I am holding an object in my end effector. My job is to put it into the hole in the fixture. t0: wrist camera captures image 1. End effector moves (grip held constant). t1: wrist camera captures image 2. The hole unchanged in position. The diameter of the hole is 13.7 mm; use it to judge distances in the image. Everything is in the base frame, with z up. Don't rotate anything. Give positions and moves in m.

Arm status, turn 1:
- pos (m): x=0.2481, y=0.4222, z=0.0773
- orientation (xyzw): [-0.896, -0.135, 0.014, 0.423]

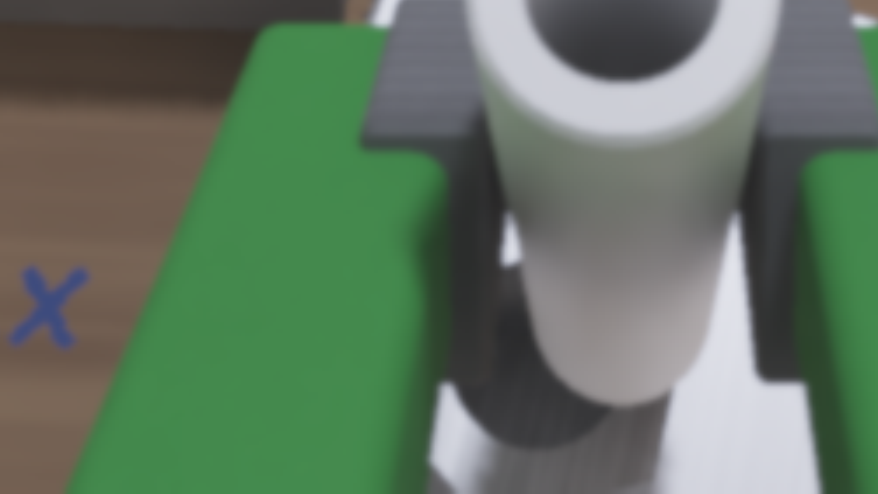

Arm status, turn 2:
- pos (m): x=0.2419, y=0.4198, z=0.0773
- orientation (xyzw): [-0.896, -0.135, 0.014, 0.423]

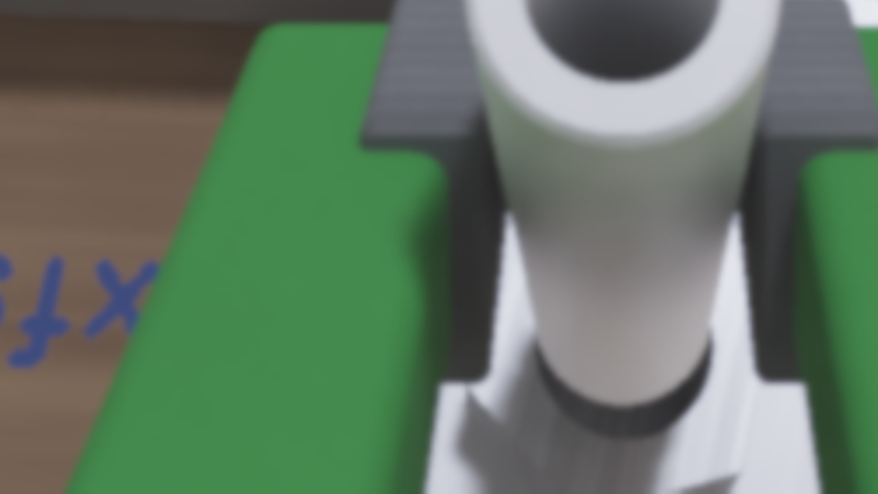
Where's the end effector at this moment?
x=0.2419, y=0.4198, z=0.0773
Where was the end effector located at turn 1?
x=0.2481, y=0.4222, z=0.0773
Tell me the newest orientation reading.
[-0.896, -0.135, 0.014, 0.423]
